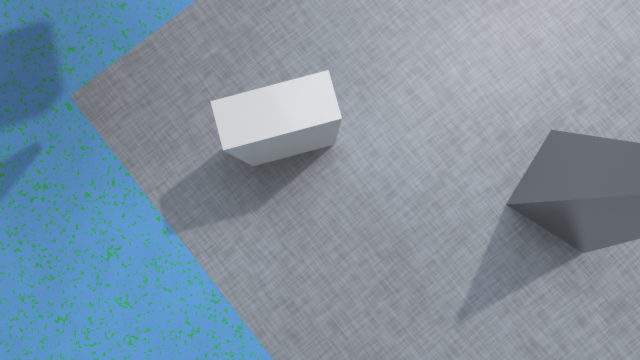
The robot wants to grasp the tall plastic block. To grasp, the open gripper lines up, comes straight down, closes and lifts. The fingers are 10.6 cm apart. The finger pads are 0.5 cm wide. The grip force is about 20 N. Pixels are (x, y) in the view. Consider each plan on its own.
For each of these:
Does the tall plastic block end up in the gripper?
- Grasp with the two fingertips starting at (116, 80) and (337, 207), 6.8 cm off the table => No
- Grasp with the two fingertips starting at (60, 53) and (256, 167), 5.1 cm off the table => No
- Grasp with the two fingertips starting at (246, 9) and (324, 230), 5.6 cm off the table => Yes
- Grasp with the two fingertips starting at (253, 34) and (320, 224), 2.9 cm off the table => Yes
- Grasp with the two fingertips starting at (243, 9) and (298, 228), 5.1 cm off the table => Yes
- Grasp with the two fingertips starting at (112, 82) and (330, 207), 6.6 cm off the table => No
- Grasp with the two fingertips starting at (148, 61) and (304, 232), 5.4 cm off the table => No
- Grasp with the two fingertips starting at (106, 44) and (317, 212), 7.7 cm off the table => No
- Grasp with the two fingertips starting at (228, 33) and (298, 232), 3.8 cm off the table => Yes
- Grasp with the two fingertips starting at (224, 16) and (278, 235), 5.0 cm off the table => Yes
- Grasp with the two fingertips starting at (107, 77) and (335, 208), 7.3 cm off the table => No
